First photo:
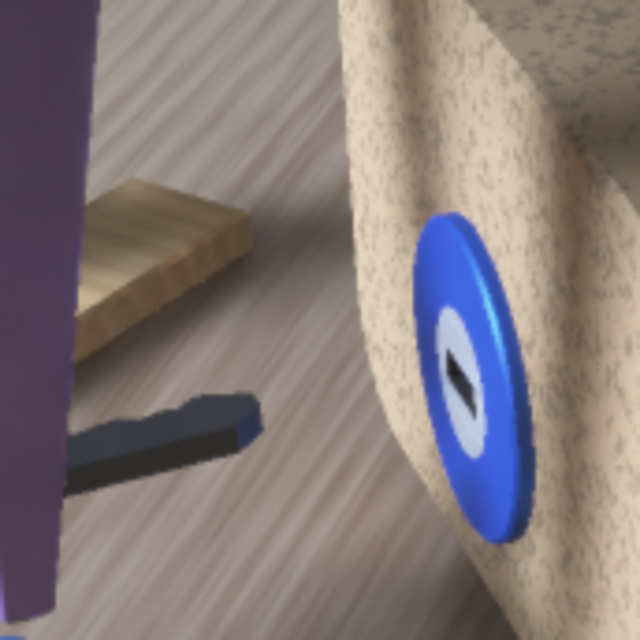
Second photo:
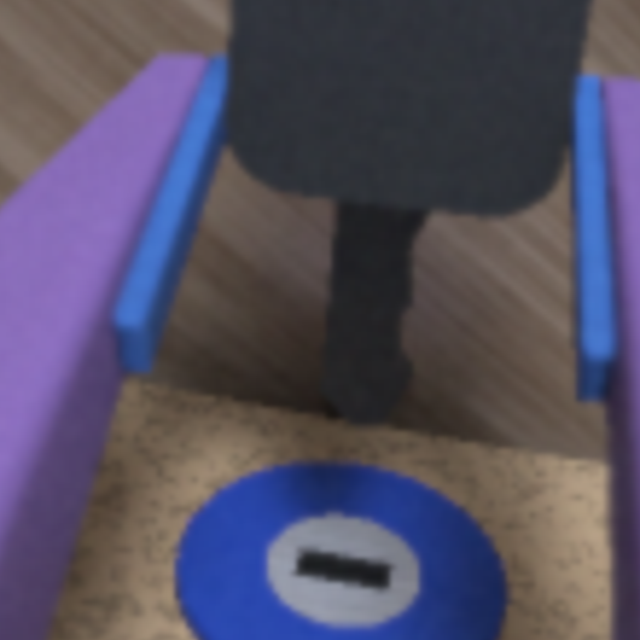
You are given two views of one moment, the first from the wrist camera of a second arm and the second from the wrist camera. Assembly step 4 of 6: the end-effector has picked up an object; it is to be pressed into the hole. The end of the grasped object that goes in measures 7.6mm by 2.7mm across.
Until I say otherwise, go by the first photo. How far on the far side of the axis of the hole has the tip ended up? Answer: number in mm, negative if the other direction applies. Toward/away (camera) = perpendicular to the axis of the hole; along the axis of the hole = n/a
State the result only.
-0.6
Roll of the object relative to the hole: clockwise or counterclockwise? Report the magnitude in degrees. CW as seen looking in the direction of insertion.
Counterclockwise, 1.8°
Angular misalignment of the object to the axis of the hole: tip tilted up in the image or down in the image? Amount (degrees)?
Up, 3.2°
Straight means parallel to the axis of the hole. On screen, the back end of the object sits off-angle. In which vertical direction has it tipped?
Down
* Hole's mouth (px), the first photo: (461, 382)
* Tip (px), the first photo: (258, 411)
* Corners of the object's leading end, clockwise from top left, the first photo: (252, 392), (260, 403), (264, 431), (256, 419)
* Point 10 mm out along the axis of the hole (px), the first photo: (353, 403)
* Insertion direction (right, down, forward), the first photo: [0.95, -0.22, 0.23]
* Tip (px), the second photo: (367, 416)
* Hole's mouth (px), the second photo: (343, 569)
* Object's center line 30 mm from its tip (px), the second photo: (402, 73)
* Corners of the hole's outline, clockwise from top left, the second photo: (300, 548), (392, 564), (387, 591), (294, 574)
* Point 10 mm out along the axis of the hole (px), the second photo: (356, 487)
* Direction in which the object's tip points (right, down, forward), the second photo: [-0.10, 0.88, 0.47]
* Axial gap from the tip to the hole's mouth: 18.7 mm
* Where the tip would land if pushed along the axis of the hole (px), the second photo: (341, 578)
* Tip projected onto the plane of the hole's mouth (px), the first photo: (461, 372)
